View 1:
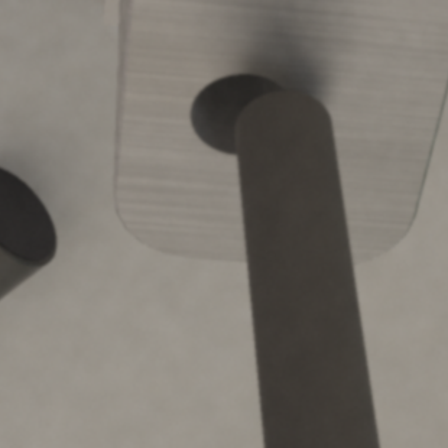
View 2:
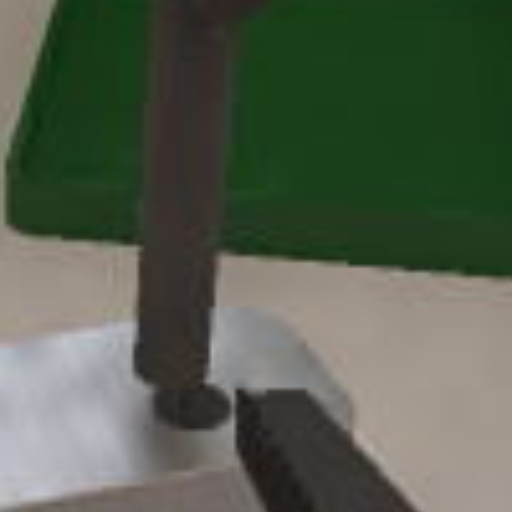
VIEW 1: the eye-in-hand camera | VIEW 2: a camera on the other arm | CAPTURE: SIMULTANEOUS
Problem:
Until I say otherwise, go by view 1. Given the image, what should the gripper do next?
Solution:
Tilt the held piece's rear end 2° left, pivoting on its leading end. Shift the held piece 3.6 mm left and 0.8 mm farther from the camera. Then slide it straight in.

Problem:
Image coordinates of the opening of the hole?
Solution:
(242, 115)

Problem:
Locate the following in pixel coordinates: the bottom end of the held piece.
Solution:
(283, 129)

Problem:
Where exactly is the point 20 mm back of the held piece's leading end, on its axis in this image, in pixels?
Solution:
(303, 290)

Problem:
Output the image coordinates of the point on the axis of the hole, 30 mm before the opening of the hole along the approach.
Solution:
(252, 361)

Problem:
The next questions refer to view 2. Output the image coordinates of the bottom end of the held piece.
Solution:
(170, 368)

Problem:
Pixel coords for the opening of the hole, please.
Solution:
(191, 405)

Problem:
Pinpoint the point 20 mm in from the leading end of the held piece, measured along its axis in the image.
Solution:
(180, 219)

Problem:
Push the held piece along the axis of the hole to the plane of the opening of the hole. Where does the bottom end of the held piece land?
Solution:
(168, 390)

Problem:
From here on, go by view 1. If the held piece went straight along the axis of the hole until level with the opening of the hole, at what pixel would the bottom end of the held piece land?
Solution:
(282, 106)

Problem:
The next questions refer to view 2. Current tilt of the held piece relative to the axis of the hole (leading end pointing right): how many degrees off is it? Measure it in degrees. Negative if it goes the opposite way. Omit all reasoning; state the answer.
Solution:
1
